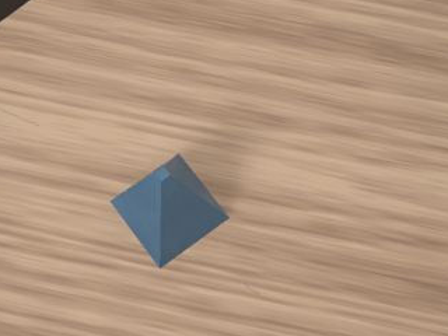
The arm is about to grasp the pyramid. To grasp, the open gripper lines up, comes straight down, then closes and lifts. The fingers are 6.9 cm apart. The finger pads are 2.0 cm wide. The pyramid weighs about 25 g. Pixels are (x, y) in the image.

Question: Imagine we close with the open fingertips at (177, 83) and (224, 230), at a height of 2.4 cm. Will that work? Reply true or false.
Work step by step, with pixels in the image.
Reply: Way in: clear.
The fingers overlap it by 1.2 cm from their tips.
They meet a corner or a slope.
That's too steep for friction to hold.
Answer: false
